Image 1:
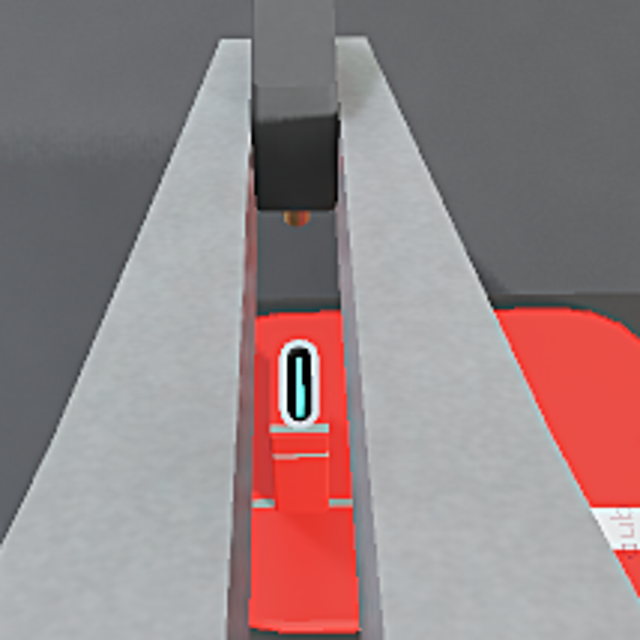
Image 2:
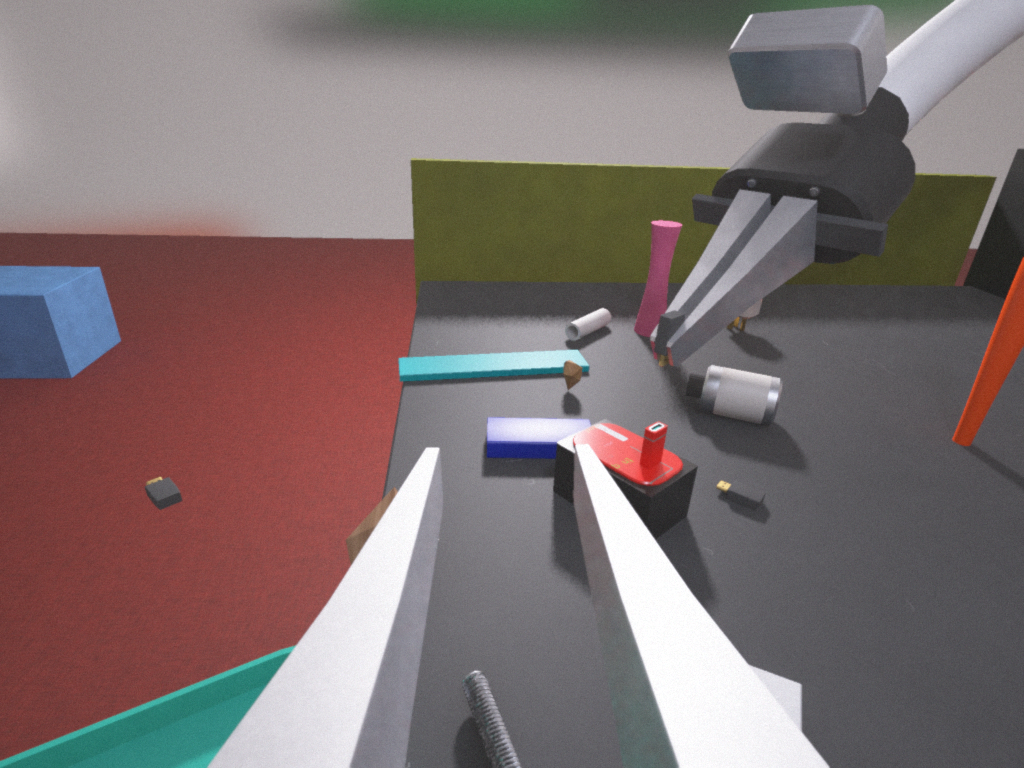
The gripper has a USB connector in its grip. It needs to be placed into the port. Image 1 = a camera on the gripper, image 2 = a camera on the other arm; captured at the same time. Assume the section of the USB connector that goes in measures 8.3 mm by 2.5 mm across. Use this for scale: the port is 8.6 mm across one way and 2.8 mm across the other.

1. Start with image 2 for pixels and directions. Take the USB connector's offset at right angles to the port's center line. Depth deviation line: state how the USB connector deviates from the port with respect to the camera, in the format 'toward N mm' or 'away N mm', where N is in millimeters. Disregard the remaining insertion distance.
toward 2.3 mm
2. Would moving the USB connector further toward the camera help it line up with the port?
No
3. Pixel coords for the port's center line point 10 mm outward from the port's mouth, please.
[659, 410]
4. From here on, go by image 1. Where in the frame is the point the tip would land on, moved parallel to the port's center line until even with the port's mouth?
[299, 359]
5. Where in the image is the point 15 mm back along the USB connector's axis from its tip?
[294, 99]
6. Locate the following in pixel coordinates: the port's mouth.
[299, 383]
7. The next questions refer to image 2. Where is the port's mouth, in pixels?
[656, 427]
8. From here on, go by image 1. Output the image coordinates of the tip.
[296, 187]
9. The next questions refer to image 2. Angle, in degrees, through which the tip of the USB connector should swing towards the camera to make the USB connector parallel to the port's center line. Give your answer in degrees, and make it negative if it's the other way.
0
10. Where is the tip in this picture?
[664, 364]
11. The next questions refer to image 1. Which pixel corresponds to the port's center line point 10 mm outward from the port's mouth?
[298, 344]
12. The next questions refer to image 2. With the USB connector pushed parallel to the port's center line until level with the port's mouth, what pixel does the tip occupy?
[653, 428]
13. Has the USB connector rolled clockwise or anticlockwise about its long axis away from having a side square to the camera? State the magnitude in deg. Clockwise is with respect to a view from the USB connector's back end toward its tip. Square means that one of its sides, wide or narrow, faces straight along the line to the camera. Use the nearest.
Unclear from this view: somewhere between 48 deg clockwise and 20 deg clockwise. I'd look again from closer, or from another side.
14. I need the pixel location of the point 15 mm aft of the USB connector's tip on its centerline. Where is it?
[669, 336]
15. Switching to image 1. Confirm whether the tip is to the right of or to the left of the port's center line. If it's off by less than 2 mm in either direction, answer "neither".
neither
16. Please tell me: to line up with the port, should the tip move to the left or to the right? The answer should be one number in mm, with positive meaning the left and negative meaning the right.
+0.1
